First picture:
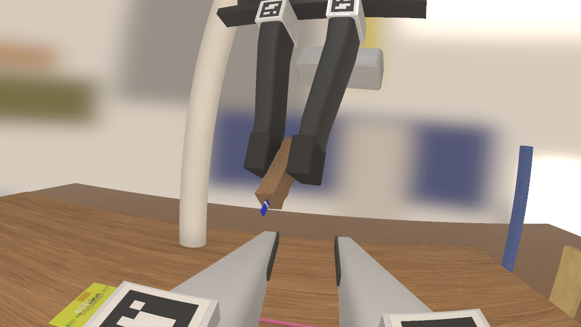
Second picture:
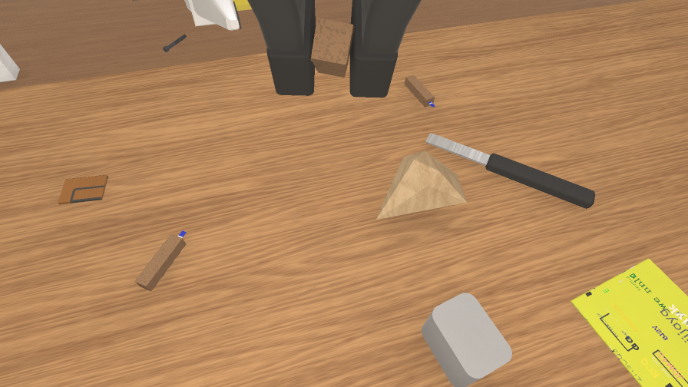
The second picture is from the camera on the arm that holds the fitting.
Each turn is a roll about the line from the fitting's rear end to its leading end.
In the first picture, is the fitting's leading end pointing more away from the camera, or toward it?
toward
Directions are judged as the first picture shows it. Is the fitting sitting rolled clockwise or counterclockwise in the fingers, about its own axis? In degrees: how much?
counterclockwise, 9°
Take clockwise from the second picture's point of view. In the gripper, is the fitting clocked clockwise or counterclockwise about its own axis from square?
clockwise
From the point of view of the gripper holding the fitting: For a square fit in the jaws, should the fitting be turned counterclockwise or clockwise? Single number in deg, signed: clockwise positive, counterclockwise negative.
-9
